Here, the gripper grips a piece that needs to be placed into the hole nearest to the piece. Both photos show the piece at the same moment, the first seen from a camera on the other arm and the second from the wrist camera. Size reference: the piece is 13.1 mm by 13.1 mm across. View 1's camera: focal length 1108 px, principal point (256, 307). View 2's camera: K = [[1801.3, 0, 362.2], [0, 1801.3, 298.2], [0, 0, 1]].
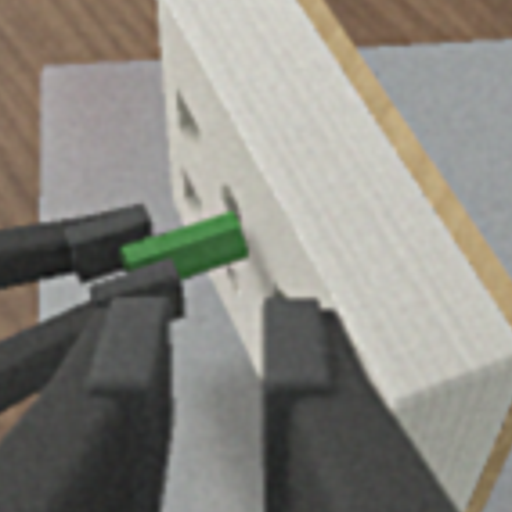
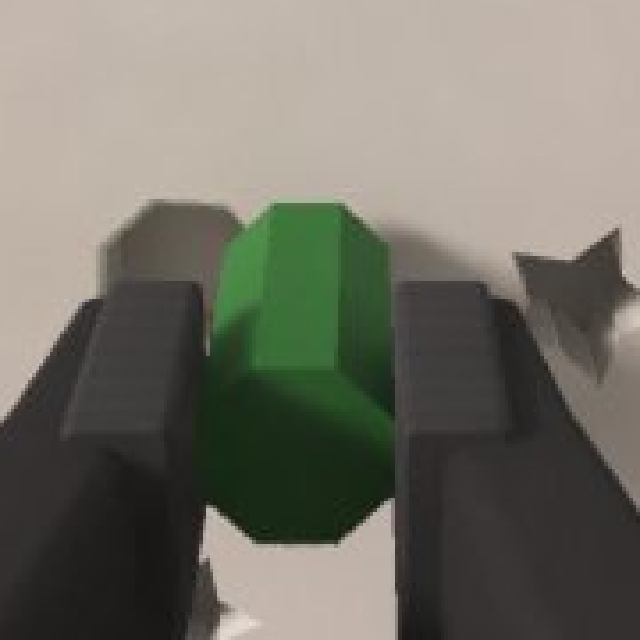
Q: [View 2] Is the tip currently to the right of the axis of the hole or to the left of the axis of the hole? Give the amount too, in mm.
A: Right, 10 mm
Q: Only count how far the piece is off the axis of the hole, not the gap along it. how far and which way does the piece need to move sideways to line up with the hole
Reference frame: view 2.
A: 10 mm left
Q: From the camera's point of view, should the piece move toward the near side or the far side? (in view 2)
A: Toward the far side.
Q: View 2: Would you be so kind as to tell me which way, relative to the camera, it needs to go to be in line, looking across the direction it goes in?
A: Away from the camera
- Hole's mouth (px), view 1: (232, 210)
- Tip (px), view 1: (238, 234)
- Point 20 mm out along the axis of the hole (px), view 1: (163, 233)
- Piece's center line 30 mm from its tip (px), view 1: (131, 270)
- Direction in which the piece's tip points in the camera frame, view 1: [0.92, -0.32, 0.23]
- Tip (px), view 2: (308, 277)
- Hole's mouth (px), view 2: (188, 286)
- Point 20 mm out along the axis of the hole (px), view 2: (164, 394)
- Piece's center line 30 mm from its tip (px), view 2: (295, 452)
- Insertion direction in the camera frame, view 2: [0.00, -0.40, 0.92]
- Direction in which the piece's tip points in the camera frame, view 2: [0.00, -0.40, 0.92]
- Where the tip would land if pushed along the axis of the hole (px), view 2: (309, 266)
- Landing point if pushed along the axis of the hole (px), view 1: (246, 232)
